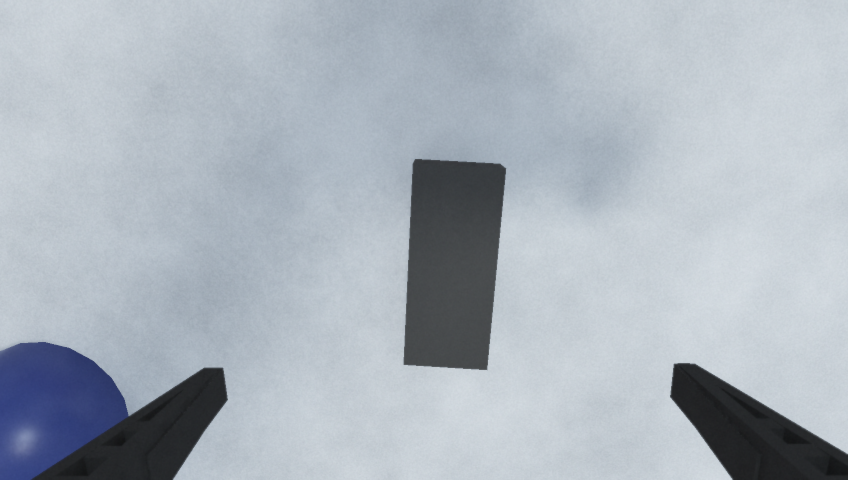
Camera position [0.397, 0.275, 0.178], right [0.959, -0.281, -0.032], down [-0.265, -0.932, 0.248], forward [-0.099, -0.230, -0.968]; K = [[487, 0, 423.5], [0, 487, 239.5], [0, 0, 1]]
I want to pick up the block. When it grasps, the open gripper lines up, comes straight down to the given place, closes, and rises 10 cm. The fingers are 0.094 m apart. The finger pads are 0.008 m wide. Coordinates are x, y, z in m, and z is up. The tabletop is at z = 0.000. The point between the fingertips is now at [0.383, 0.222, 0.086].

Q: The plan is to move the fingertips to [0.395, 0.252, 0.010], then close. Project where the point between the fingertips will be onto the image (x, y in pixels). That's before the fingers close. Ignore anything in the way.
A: [454, 181]

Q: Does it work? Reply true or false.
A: true
